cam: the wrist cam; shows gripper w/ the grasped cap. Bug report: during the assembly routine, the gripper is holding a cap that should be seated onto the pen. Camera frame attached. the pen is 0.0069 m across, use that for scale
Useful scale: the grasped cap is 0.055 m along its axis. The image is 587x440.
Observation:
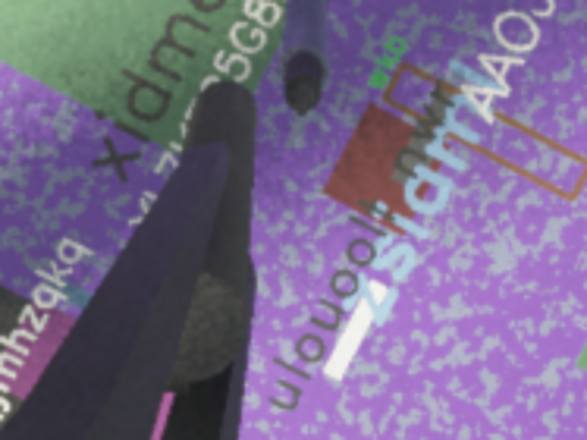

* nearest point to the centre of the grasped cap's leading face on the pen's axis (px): (301, 112)
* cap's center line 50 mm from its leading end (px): (196, 299)
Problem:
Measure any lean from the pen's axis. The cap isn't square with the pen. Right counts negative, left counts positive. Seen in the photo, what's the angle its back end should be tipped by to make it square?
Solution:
3°
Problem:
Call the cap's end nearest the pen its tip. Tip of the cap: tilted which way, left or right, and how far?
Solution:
3° to the left
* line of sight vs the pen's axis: 21°
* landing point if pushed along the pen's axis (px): (225, 109)
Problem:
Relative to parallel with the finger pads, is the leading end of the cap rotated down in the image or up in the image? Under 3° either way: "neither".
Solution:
neither
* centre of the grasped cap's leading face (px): (224, 112)
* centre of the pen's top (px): (302, 109)
